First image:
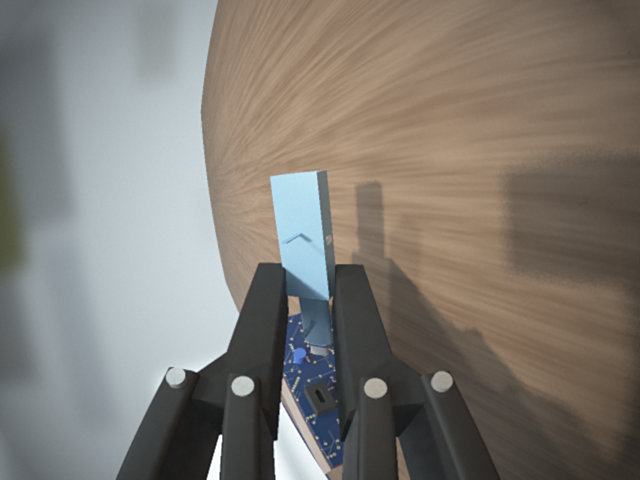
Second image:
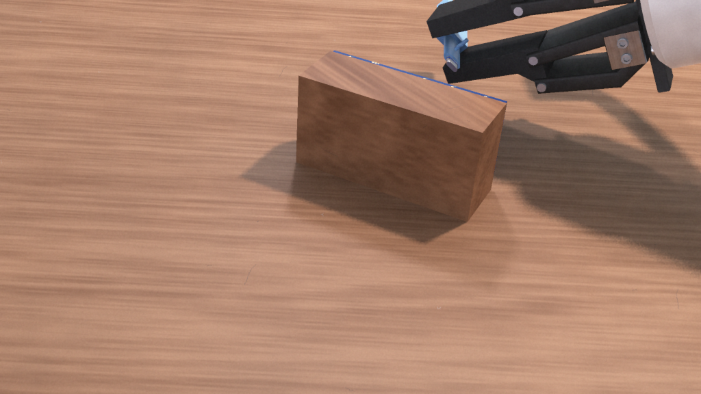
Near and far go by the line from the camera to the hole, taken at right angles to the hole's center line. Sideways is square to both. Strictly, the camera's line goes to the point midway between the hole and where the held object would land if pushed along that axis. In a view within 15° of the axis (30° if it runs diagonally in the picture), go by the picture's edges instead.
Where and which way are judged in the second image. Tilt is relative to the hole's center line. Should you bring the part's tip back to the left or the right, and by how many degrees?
The left, 20°

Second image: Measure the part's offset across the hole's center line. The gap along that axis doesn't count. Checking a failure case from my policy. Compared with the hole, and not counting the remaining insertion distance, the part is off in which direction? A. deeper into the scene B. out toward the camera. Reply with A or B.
A

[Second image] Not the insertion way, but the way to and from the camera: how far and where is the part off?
4.8 mm too far from the camera

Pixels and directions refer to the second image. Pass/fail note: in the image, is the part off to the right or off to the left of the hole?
Off to the left
